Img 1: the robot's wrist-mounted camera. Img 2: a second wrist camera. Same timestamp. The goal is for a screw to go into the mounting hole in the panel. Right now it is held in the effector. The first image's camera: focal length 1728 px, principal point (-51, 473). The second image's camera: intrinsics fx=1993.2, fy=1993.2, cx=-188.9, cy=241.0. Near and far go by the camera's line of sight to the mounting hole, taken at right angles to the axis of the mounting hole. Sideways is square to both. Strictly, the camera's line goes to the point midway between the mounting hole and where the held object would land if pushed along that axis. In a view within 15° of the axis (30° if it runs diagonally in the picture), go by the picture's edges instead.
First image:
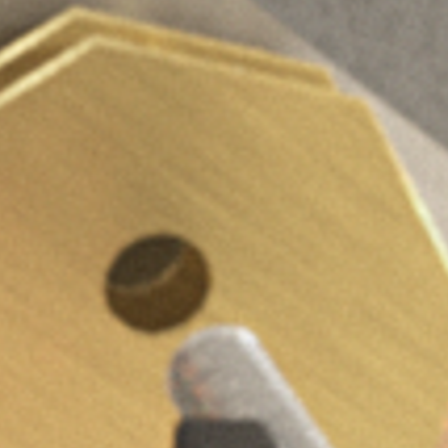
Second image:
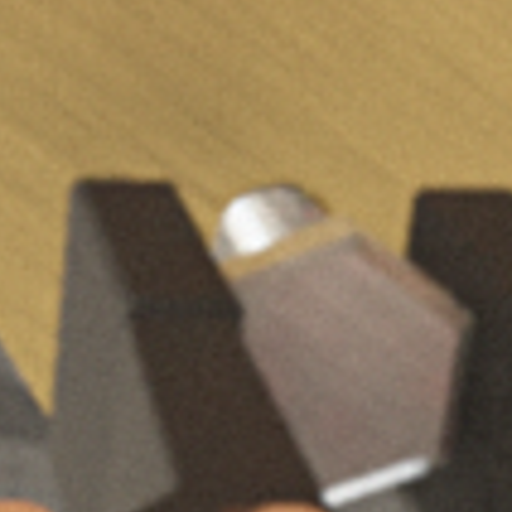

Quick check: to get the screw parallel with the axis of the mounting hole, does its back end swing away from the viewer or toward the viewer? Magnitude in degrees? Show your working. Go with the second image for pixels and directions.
Tip at (273, 244)
50 mm back along its center line: (326, 359)
If it were straight, that would be at (399, 451)
The difference has a component of 111.3 px toward the viewer
At about 11.81 px/mm, that's 111.3 / 11.81 = 9.4 mm
Its back end leans asin(9.4 / 50) = 11° that way, so its tip points away from the viewer
Answer: 11° away

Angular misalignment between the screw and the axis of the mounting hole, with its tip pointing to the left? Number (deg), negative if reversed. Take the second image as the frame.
-1

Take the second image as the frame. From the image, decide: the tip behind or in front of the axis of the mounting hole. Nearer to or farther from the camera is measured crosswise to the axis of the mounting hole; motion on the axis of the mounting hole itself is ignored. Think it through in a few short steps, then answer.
The second image: tip at (273, 244), mounting hole at (278, 242)
The first image: tip at (213, 370), mounting hole at (158, 286)
Let g be the gap along the axis, d the offset away from the second image's camera, and s the offset to the right in the second image
s ≈ -0.5 mm
In the second image it looks 0.0 mm out along the axis: 0.37 g + 0.93 d = 0.0
In the first image it looks 11.4 mm out along the axis: 0.36 g - 0.93 d + 0.06 s = 11.4
Solving: g = 15.7 mm, d = -6.2 mm
Answer: In front
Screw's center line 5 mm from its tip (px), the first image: (226, 392)
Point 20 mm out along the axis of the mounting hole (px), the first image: (189, 344)
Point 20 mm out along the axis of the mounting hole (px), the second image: (317, 306)
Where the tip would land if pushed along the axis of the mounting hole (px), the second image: (246, 199)
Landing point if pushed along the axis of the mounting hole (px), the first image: (187, 323)
